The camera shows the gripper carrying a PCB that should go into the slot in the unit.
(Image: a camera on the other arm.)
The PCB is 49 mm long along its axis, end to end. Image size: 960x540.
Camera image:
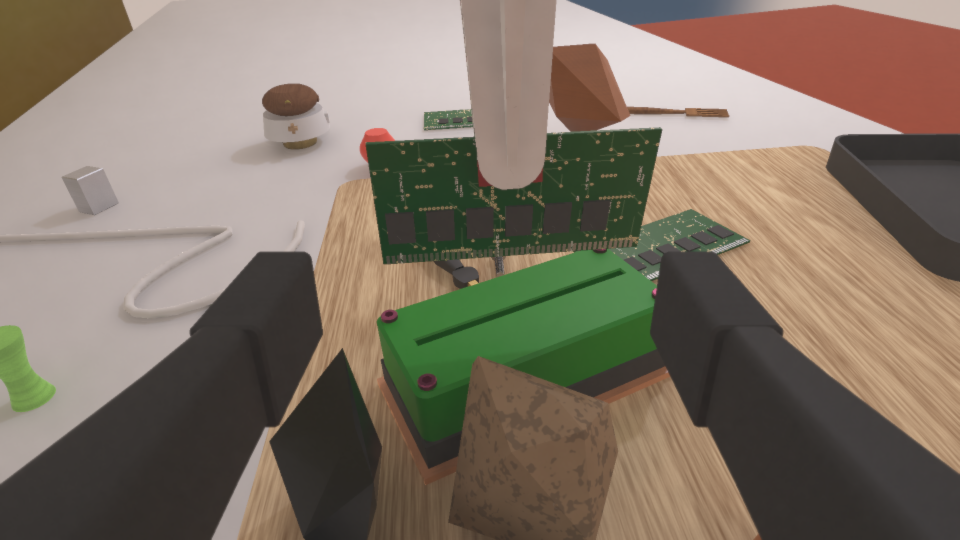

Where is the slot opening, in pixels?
(526, 303)

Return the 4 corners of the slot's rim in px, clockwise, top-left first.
(417, 339), (618, 269), (622, 273), (420, 344)

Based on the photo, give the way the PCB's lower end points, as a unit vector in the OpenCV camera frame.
[0.00, 0.77, 0.64]

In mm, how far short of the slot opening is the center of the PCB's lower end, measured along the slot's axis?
29 mm

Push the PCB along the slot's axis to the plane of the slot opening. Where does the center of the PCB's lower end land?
(513, 314)

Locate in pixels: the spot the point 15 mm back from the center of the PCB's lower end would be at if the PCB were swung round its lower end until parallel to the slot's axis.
(511, 219)

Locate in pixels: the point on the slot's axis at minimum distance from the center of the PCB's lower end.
(526, 244)

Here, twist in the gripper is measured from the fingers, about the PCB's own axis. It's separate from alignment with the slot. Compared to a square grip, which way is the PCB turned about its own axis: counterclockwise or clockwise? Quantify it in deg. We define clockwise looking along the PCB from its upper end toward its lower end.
1 degree counterclockwise

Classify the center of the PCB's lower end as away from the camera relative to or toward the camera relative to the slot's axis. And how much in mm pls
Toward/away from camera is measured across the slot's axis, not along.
7 mm toward

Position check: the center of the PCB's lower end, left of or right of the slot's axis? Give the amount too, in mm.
6 mm left

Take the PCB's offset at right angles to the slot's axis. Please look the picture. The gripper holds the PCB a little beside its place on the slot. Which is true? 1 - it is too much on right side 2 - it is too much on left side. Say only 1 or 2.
2

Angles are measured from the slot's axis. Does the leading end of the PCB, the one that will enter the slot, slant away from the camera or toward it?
away

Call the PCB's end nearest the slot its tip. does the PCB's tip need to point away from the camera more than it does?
no

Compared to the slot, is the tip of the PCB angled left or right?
Left.

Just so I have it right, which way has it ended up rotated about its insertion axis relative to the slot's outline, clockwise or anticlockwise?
Clockwise

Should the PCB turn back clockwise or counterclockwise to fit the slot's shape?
counterclockwise
